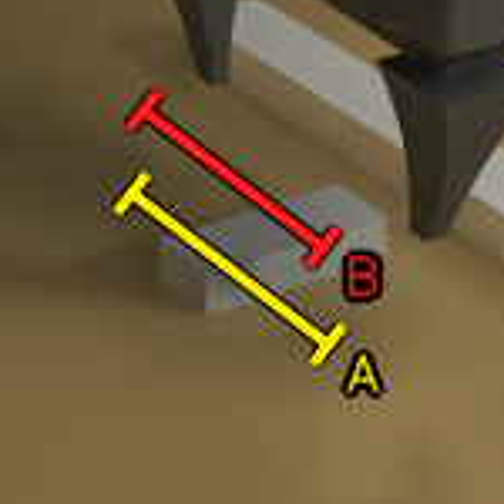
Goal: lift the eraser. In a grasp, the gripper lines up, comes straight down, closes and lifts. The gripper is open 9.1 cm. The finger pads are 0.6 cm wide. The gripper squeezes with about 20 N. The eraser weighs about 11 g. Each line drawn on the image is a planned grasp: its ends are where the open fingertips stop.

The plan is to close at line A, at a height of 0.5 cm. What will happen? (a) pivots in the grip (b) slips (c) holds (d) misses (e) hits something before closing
c
